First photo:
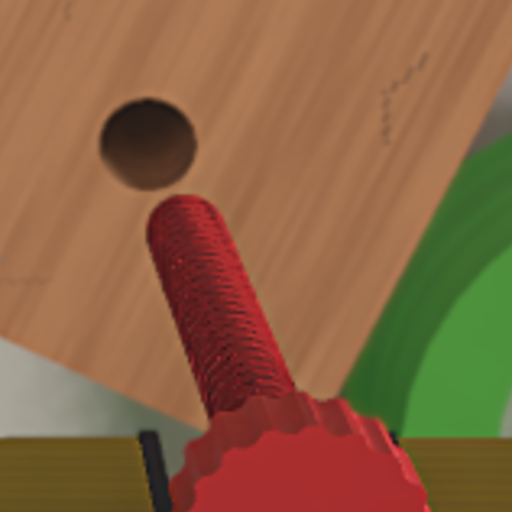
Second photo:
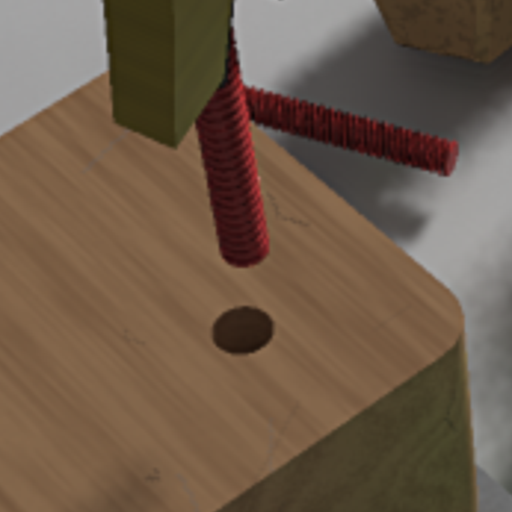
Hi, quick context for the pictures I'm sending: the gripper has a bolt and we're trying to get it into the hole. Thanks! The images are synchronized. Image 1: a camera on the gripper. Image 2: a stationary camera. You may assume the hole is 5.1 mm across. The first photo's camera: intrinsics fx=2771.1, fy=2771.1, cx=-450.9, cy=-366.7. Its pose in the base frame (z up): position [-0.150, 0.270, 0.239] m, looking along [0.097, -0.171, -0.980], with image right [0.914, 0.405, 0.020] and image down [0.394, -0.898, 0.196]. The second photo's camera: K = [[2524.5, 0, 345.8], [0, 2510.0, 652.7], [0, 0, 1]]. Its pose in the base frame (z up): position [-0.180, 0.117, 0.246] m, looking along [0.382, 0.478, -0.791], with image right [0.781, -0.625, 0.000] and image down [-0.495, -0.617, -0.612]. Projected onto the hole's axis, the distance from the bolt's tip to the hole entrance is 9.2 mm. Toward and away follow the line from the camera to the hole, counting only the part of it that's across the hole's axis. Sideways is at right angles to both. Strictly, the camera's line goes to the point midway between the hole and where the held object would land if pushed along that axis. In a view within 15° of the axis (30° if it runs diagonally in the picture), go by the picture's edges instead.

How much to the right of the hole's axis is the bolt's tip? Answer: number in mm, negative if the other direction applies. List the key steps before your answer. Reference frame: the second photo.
Tip at (245, 250), hole at (242, 330)
Gap along the axis ≈ 9.2 mm
Pushed straight in, it lands at (259, 328)
Its miss has a component of 16.8 px right
Scale that way ≈ 12.53 px/mm
Offset = 16.8 / 12.53 = 1.3 mm
Answer: 1.3
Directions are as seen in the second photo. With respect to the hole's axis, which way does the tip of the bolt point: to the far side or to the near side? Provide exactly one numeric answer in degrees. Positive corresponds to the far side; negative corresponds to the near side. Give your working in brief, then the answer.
If it were straight, the bolt would be seen about 43° from end-on
It's seen about 43° from end-on
Its tail end leans 43 - 43 = 0°
Answer: 0
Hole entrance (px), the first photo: (147, 144)
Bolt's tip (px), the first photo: (184, 229)
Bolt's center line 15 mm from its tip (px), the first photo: (232, 353)
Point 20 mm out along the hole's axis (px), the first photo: (204, 291)
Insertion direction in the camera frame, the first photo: [0.09, -0.15, 0.99]
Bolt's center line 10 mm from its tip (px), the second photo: (228, 157)
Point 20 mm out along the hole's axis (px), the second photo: (208, 151)
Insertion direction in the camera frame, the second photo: [0.09, 0.55, 0.83]
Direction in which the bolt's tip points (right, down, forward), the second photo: [0.09, 0.55, 0.83]
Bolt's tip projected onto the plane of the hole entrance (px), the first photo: (159, 166)
